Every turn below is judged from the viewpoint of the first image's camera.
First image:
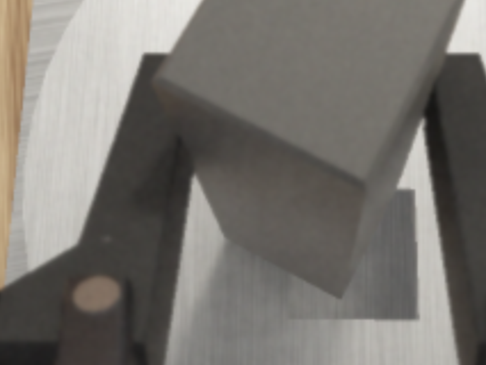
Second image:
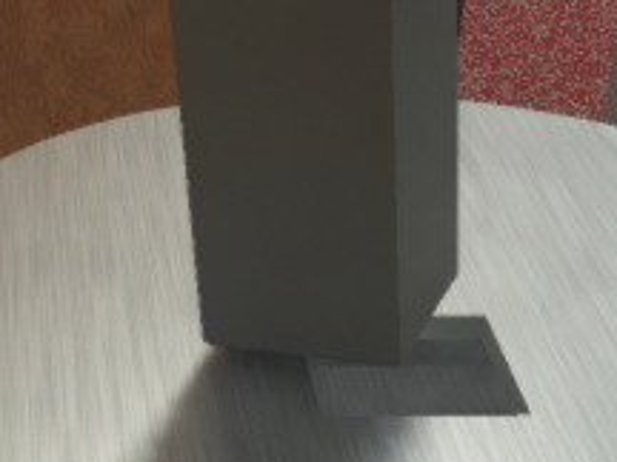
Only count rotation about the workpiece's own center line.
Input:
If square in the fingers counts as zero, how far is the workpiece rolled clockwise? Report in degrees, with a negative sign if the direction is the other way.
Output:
27.6
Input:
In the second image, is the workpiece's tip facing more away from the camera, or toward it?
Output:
away
